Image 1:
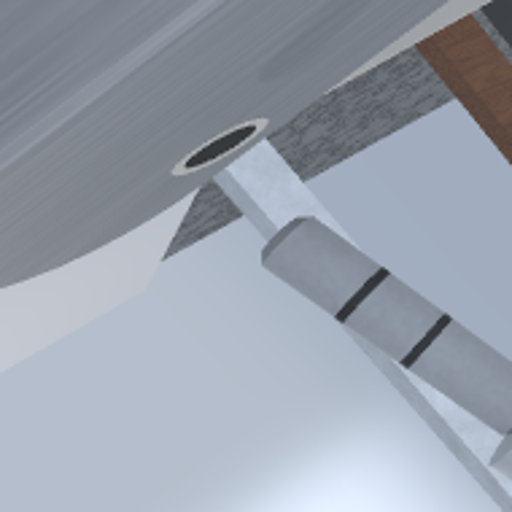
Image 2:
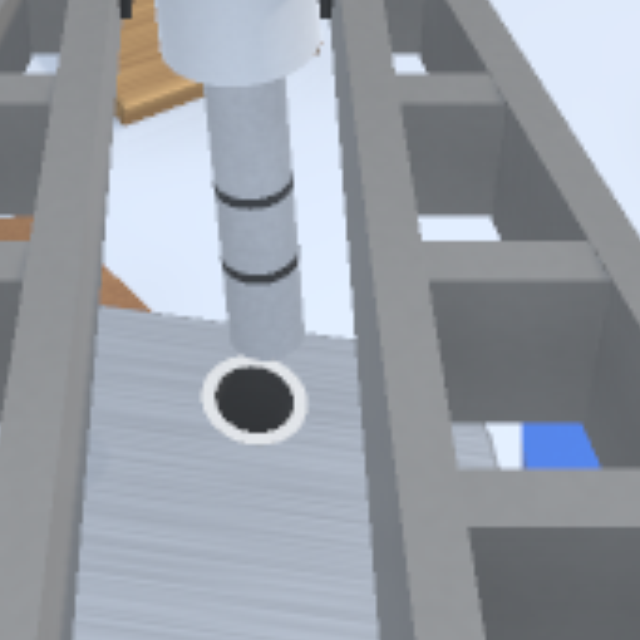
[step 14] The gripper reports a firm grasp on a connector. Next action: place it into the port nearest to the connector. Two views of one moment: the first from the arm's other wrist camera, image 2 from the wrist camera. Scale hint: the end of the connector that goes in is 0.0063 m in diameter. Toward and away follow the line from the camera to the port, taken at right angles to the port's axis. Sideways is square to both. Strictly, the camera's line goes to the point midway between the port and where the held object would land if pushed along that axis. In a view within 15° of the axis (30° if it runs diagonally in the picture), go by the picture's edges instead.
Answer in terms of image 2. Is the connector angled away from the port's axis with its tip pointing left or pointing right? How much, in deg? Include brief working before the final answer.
Tip at [267, 341]
30 mm back along its center line: [240, 40]
If it were straight, that would be at [316, 70]
The difference has a component of 80.4 px left
At about 13.41 px/mm, that's 80.4 / 13.41 = 6.0 mm
Its back end leans asin(6.0 / 30) = 12° that way, so its tip points right
Final answer: 12 degrees right
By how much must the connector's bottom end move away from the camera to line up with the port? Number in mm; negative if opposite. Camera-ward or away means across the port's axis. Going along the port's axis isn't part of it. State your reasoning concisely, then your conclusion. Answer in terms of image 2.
Image 2: tip at [267, 341], port at [254, 399]
Image 1: tip at [279, 235], port at [220, 146]
Let g be the gap along the axis, d the offset away from image 2's camera, and s the offset to the right in image 2
s ≈ 0.3 mm
In image 2 it looks 4.7 mm out along the axis: 0.62 g + 0.79 d = 4.7
In image 1 it looks 9.7 mm out along the axis: 0.98 g + 0.19 d + 0.09 s = 9.7
Solving: g = 10.3 mm, d = -2.1 mm
Final answer: 2.1
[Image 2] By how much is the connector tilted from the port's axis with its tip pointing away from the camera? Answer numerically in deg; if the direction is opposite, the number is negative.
-5
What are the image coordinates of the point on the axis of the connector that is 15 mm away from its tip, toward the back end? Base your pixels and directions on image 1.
[409, 328]
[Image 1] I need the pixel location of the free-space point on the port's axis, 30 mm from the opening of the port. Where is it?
[423, 379]
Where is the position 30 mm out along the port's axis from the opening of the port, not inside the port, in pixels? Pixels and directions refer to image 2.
[298, 152]
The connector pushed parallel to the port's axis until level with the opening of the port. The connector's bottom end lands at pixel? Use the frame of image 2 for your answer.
[253, 420]
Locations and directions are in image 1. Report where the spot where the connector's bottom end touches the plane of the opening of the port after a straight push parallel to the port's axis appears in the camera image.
[205, 149]
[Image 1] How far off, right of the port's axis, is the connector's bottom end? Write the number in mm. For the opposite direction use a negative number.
-1.2
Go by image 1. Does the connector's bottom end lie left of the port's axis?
Yes
